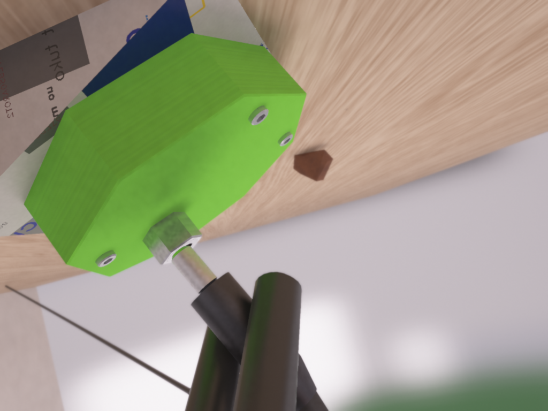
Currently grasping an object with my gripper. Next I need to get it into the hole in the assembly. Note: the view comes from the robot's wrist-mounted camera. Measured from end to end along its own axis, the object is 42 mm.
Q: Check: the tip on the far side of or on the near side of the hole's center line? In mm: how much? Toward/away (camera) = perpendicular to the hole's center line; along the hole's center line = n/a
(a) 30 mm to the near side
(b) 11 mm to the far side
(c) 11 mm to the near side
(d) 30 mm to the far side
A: c
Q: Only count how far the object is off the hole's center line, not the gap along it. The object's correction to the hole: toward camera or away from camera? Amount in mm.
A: Away from camera, 11 mm.
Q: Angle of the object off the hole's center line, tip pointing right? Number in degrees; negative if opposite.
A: -3
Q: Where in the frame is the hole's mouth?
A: (182, 250)
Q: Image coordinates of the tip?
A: (179, 251)
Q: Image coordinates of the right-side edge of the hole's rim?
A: (192, 243)
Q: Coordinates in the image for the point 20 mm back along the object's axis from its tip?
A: (236, 319)
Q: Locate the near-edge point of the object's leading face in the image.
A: (177, 250)
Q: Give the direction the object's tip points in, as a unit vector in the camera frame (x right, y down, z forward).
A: [-0.67, -0.73, 0.15]
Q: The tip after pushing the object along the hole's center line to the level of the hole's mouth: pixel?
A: (173, 244)
